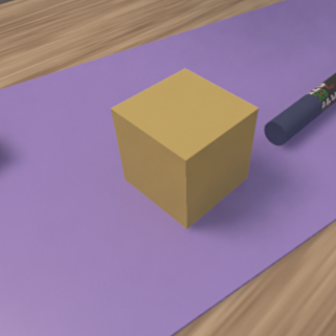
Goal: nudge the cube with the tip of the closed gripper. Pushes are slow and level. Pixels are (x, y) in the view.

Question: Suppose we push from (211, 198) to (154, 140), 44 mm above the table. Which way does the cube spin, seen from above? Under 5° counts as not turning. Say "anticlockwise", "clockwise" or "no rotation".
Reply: clockwise
